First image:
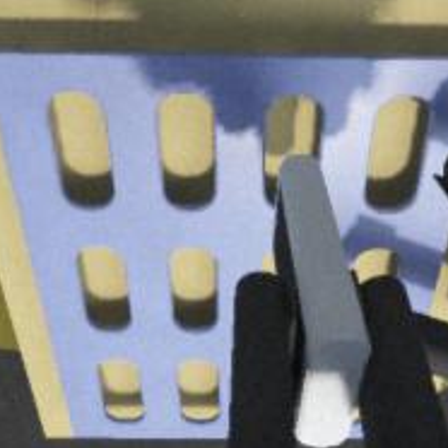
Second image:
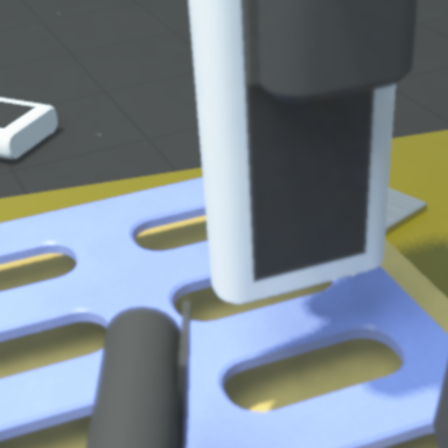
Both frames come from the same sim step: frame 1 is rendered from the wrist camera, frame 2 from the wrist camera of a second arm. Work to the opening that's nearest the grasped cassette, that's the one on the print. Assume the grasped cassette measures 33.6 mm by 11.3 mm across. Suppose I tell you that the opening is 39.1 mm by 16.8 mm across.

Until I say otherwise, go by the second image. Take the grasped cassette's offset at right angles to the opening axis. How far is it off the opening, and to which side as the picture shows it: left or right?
3 mm to the left
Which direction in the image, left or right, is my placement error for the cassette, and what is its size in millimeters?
Left, 3 mm
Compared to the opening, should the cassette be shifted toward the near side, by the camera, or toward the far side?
Toward the far side, 1 mm.
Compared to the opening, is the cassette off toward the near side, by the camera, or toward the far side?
Toward the near side, 1 mm.
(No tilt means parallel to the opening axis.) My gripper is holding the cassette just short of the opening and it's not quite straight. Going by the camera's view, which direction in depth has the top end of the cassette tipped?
Toward the camera
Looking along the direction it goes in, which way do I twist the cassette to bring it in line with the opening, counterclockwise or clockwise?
Twist it 2° counterclockwise.
